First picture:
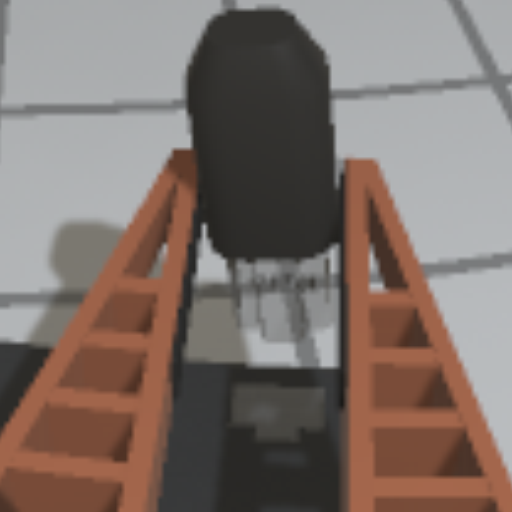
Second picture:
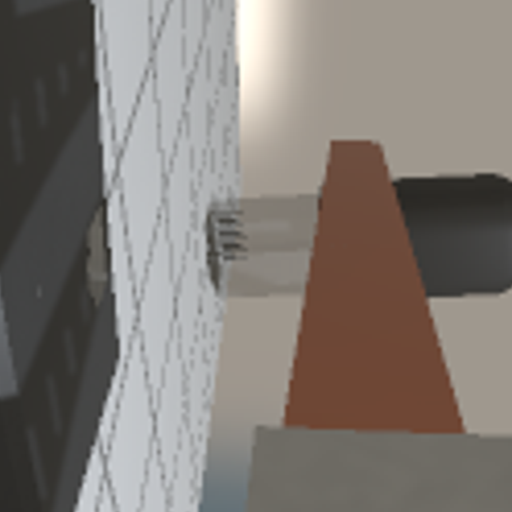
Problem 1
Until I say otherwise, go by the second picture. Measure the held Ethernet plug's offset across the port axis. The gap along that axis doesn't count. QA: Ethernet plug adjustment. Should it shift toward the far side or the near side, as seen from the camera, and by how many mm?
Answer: Near side, 3 mm
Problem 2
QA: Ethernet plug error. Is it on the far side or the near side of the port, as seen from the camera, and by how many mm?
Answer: Far side, 3 mm
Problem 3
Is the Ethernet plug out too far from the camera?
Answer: Yes
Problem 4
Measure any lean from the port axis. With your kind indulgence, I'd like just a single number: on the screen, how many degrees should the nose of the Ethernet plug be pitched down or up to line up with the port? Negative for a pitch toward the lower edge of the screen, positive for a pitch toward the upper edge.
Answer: +5.8°
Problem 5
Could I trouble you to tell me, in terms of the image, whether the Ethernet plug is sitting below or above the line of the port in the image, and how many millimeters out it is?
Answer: Above, 2 mm
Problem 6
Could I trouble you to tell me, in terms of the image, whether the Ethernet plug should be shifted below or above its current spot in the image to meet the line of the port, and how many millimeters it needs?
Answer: Below, 2 mm
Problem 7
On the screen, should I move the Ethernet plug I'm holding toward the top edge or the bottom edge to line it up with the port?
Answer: bottom
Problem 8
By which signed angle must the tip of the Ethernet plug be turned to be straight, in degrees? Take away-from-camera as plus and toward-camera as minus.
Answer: -3.6°
